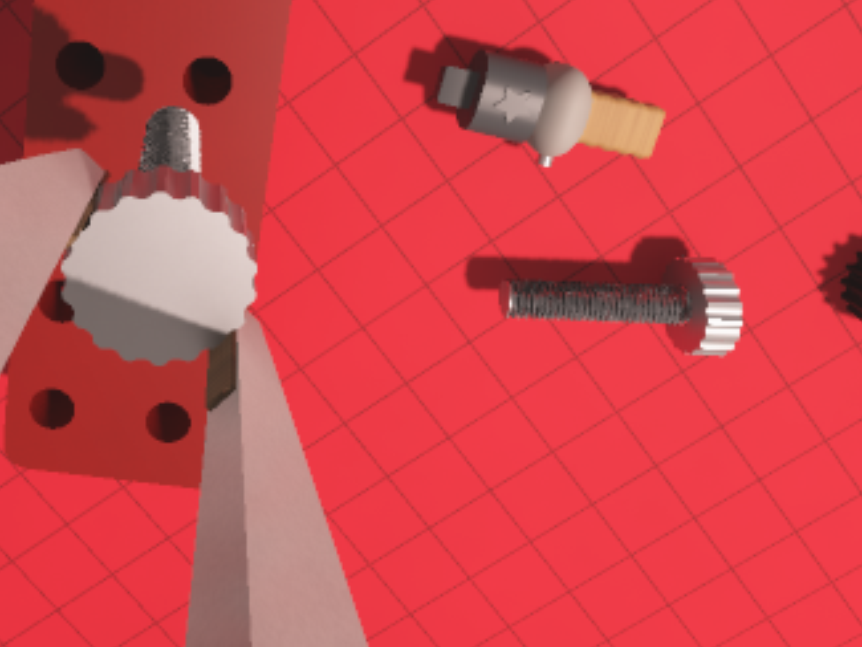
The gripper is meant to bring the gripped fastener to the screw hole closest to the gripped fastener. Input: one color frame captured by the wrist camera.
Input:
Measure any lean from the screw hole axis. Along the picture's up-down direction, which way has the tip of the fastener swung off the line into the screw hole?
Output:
Upward
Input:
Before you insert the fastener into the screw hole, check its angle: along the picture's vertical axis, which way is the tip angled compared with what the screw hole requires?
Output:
Up
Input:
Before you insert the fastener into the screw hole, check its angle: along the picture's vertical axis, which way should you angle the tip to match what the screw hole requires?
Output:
Down
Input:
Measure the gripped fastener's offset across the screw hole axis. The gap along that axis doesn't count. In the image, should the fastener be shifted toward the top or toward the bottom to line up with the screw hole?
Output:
Toward the top
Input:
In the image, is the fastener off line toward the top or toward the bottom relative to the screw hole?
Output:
Toward the bottom
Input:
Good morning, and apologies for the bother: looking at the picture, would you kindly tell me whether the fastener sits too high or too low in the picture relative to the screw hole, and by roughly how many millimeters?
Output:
Too low, by 5 mm
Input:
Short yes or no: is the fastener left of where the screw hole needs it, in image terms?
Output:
Yes
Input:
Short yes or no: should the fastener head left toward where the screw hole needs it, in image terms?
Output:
No
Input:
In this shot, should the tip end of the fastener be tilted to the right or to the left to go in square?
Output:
It should be tilted to the right.
